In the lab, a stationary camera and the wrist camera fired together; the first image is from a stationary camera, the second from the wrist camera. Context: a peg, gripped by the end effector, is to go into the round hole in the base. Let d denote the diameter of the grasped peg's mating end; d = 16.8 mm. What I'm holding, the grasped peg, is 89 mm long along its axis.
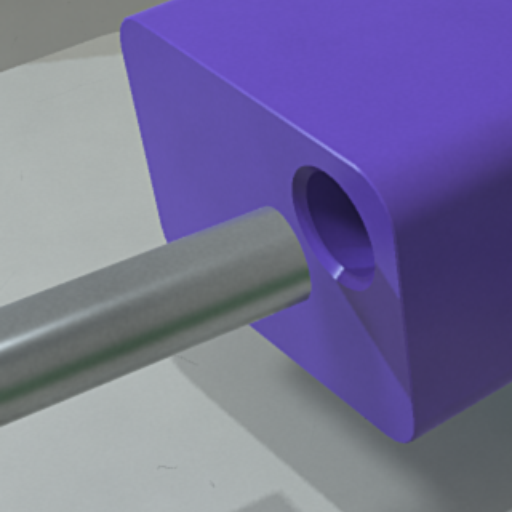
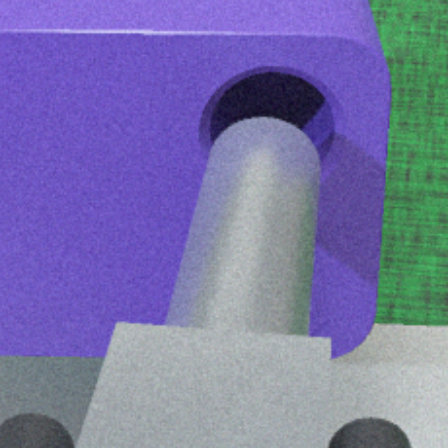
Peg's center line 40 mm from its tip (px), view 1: [54, 345]
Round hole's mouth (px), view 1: [332, 228]
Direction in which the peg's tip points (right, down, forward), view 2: [0.12, -0.37, 0.92]
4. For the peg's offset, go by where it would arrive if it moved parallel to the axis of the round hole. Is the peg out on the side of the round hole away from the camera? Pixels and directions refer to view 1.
Yes
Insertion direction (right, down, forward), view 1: [0.72, -0.46, 0.52]
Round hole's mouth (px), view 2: [272, 134]
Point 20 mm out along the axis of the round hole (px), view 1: [231, 279]
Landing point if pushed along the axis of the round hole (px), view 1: [328, 232]
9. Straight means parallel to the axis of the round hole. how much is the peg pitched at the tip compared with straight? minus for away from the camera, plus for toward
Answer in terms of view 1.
+4°
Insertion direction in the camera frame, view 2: [0.02, -0.39, 0.92]
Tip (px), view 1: [284, 253]
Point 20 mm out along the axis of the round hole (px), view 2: [277, 196]
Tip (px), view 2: [264, 169]
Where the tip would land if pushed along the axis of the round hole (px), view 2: [262, 142]
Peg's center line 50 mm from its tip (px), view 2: [231, 363]
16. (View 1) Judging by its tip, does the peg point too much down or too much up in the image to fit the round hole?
down
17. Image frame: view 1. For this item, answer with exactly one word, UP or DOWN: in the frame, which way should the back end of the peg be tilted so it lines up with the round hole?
DOWN
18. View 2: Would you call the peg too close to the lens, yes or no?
No
